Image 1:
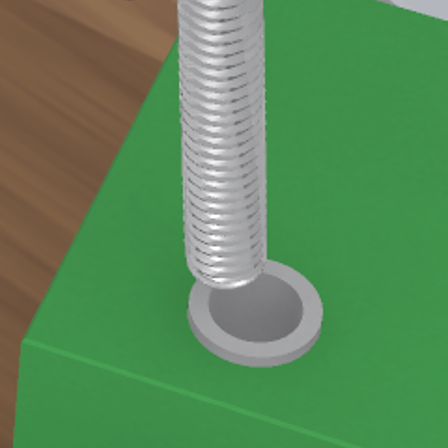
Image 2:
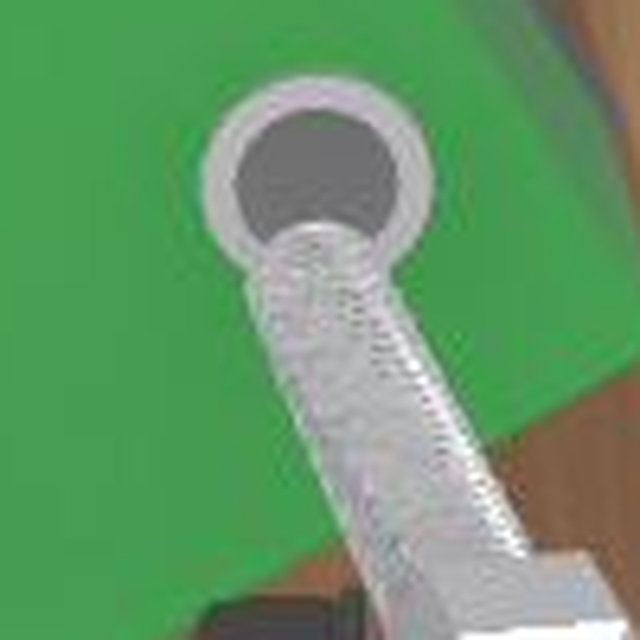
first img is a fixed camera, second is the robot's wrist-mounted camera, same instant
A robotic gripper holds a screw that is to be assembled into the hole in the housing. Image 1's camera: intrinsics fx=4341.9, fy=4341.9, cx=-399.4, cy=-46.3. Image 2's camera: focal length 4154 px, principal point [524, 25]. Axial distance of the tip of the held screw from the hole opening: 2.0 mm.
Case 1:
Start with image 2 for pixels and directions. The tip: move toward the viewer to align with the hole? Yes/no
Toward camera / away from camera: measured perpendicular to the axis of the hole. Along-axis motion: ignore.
yes

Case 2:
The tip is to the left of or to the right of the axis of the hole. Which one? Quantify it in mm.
0.8 mm left
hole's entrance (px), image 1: [255, 306]
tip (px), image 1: [226, 259]
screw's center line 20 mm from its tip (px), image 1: [223, 129]
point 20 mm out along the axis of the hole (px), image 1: [274, 164]
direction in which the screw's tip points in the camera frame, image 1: [0.12, 0.66, 0.74]
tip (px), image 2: [313, 284]
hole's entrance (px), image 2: [317, 185]
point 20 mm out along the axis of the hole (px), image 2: [333, 322]
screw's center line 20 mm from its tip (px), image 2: [381, 425]
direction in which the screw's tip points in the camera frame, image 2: [-0.22, -0.30, 0.93]
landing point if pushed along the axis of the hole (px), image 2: [312, 271]
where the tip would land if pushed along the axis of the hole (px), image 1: [224, 273]

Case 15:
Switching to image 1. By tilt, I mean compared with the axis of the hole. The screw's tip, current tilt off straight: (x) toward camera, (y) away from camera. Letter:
y

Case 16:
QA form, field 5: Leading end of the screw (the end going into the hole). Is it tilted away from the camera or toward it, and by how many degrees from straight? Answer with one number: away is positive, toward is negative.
6°

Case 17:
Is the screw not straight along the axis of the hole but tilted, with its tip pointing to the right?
yes

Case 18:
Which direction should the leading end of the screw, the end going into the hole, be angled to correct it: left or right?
left
